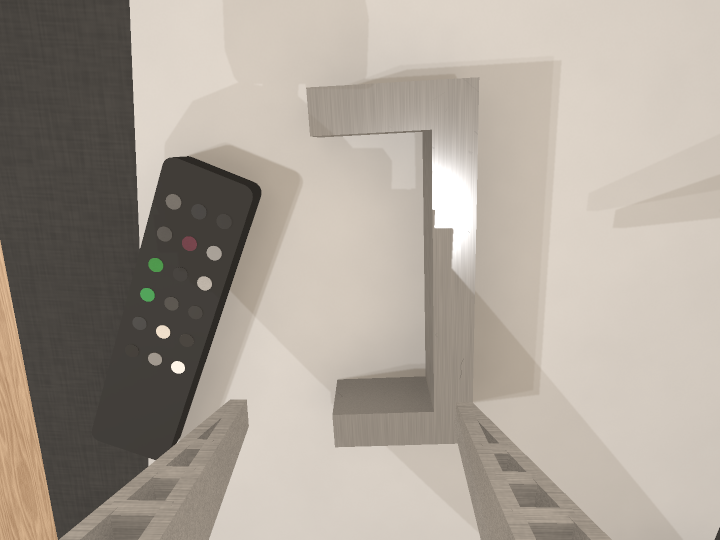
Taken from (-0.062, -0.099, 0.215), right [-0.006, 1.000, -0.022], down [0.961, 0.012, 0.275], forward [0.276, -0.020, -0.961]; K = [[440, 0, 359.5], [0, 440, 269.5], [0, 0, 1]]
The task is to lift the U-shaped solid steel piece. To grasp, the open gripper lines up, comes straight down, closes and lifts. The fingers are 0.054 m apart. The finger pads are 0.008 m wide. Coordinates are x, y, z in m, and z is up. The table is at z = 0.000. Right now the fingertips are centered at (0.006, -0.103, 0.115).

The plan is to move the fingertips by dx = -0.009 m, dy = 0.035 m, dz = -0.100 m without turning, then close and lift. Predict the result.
It's held firmly, and lifts cleanly.

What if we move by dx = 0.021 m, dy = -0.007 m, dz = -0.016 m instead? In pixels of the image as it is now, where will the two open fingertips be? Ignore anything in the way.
(244, 442) and (418, 444)

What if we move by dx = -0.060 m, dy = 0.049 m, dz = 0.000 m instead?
(448, 180) and (694, 180)

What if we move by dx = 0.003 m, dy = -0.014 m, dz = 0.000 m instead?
(195, 421) and (400, 424)

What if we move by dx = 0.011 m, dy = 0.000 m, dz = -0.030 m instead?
(274, 387) and (436, 389)
